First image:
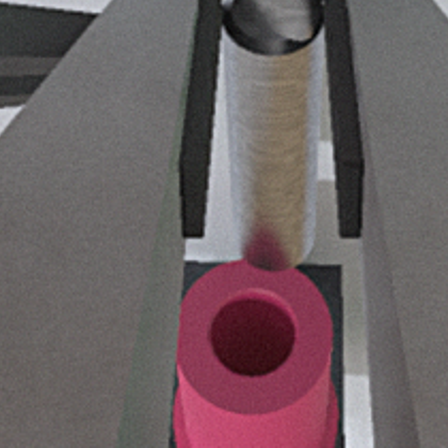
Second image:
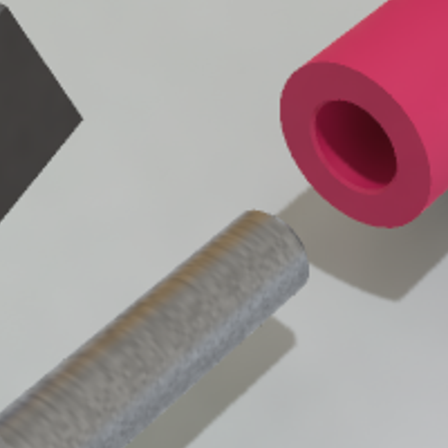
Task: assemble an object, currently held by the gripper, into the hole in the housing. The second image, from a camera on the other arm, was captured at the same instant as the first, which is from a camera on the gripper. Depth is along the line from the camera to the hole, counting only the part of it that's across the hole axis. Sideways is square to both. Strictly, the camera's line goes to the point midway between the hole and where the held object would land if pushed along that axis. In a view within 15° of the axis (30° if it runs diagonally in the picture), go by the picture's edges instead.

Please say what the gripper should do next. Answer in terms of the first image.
Move the object 3.4 mm left and 8.8 mm to the near side. Then slide it straight in.
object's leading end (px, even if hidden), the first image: (273, 237)
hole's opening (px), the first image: (253, 332)
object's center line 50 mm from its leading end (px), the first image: (273, 26)
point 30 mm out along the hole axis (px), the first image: (249, 233)
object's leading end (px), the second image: (277, 245)
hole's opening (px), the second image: (352, 147)
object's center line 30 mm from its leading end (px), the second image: (115, 385)
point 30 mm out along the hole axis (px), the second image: (196, 278)
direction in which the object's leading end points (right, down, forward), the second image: [0.63, -0.59, 0.51]
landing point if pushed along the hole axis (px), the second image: (337, 194)
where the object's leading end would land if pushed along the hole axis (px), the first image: (274, 276)
